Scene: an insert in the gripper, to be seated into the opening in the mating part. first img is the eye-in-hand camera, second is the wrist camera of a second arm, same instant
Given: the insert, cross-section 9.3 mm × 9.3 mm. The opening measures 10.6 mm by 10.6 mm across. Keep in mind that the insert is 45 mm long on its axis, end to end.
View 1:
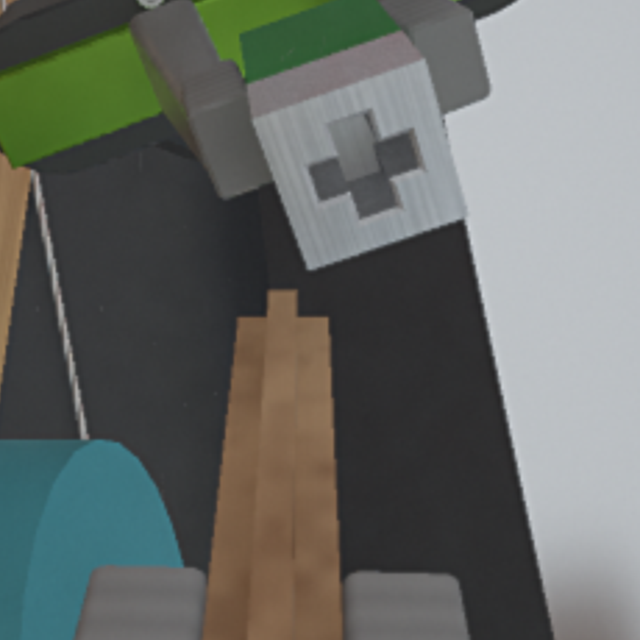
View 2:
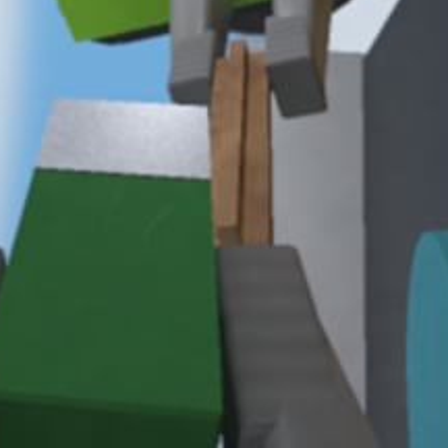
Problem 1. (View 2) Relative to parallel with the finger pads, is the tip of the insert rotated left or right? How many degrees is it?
0°
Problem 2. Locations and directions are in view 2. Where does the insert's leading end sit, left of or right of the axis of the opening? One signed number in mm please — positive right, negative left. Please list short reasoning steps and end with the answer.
Tip at (233, 256), opening at (129, 163)
Gap along the axis ≈ 0.6 mm
Pushed straight in, it lands at (234, 260)
Its miss has a component of 105.4 px right
Scale that way ≈ 8.36 px/mm
Offset = 105.4 / 8.36 = 12.6 mm
Answer: 12.6
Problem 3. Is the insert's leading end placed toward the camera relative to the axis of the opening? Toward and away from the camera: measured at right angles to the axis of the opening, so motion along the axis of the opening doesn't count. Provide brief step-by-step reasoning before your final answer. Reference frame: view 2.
View 2: tip at (233, 256), opening at (129, 163)
View 1: tip at (283, 327), opening at (364, 169)
Let g be the gap along the axis, d the offset away from view 2's camera, and s the offset to the right in view 2
s ≈ 12.6 mm
In view 2 it looks -9.4 mm out along the axis: 0.64 g - 0.76 d + 0.09 s = -9.4
In view 1 it looks 11.9 mm out along the axis: 0.39 g + 0.91 d - 0.11 s = 11.9
Solving: g = 0.6 mm, d = 14.4 mm
Answer: no
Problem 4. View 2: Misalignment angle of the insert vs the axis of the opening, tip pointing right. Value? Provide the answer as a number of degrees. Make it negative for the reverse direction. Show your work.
Tip at (233, 256)
30 mm back along its center line: (241, 111)
If it were straight, that would be at (222, 111)
The difference has a component of 18.7 px right
At about 6.26 px/mm, that's 18.7 / 6.26 = 3.0 mm
Its rear end leans asin(3.0 / 30) = 6° that way, so its tip points left
Answer: -6
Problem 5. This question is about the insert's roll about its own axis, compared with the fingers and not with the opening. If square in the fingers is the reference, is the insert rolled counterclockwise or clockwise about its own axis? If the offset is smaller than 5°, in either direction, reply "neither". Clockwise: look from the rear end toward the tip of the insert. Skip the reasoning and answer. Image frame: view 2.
neither
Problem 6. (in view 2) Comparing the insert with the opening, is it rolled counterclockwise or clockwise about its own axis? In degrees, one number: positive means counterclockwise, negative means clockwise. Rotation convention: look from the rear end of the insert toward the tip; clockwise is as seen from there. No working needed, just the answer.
-18
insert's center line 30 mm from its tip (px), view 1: (276, 537)
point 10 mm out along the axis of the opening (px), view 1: (381, 209)
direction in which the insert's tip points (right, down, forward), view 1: [0.00, -0.44, 0.90]
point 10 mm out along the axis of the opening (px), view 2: (134, 112)
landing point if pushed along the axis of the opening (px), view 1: (283, 325)
